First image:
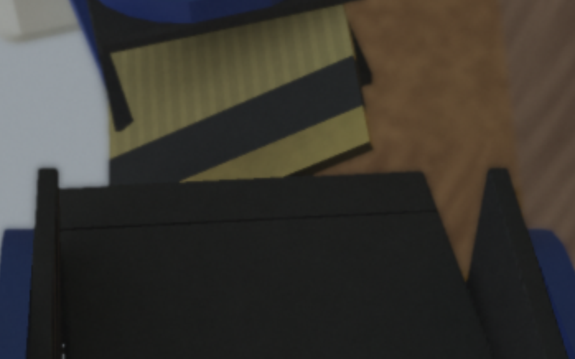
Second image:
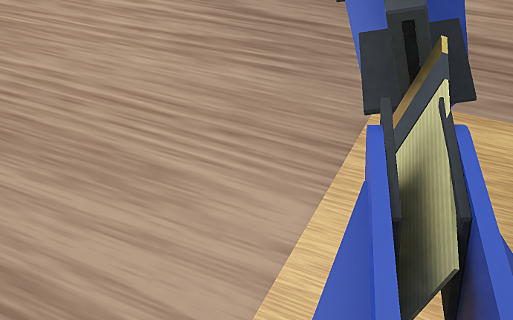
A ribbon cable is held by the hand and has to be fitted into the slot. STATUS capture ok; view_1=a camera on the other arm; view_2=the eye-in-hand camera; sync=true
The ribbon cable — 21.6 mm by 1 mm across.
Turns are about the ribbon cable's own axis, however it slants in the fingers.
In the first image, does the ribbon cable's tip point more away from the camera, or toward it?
Toward
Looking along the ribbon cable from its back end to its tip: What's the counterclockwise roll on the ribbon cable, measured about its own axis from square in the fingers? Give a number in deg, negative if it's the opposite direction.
-20
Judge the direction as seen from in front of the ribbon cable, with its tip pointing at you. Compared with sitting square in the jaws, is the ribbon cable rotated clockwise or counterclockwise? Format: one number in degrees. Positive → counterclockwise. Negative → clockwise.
20
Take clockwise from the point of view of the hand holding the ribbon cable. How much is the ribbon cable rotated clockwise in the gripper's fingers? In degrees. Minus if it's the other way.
20
